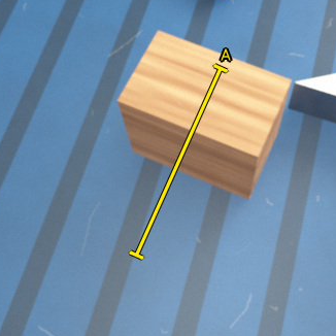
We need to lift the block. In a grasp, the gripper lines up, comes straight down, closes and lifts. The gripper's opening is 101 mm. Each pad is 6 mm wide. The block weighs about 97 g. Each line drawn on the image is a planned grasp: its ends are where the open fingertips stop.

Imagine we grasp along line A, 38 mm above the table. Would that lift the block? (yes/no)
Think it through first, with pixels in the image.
Open fingertips: (136, 255) and (220, 68)
Way in: clear.
The fingers overlap it by 19 mm from their tips.
Width at the pads: 41 mm
Once gripped, the pads press on it head-on.
Weight: about 97 g
Center of mass: (205, 119), 2 mm horizontally from the middle of where it's gripped
The pads can hold that.
Answer: yes
